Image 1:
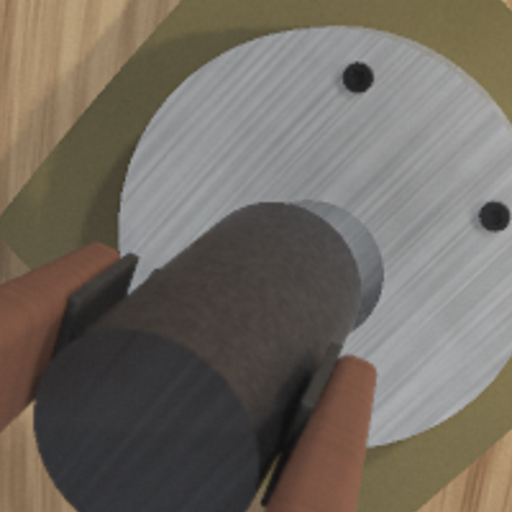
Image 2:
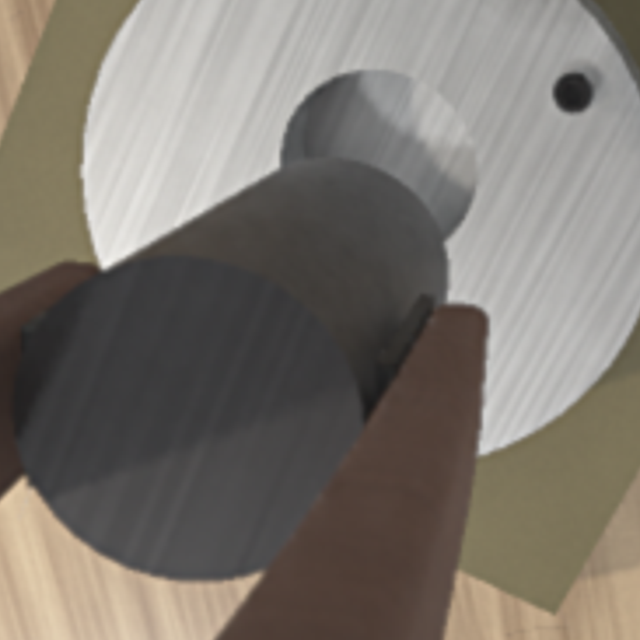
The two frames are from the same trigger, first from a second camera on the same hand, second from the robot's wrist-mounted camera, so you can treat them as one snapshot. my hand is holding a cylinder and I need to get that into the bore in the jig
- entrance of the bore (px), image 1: (311, 272)
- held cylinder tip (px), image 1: (277, 286)
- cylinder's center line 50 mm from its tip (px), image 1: (149, 435)
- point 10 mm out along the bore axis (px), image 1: (299, 288)
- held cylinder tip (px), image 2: (334, 271)
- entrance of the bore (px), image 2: (378, 168)
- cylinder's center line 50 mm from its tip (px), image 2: (198, 414)
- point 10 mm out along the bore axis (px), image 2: (361, 184)
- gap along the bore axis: 29.3 mm
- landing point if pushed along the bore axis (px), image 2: (388, 211)
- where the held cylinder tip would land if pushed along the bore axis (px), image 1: (314, 240)

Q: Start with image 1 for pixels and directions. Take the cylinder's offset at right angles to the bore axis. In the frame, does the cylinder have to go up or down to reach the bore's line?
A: It has to go down in the frame.

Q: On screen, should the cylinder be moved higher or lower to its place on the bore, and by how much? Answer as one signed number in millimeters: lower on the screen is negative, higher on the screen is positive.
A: -5.7 mm

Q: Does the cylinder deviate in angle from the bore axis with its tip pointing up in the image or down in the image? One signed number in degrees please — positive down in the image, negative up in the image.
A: -2

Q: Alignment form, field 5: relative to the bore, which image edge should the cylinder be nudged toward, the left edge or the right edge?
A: Left edge

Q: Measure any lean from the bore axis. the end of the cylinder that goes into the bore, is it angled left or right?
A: right

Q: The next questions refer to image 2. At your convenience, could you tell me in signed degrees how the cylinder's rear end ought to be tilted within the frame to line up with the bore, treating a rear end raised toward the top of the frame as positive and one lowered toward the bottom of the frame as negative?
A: -3°

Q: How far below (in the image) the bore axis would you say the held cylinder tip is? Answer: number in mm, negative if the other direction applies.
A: 5.7

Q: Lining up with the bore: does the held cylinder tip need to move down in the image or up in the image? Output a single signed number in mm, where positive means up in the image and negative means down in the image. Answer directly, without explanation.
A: 5.7

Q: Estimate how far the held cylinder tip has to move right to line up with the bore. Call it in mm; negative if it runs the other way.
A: -0.9
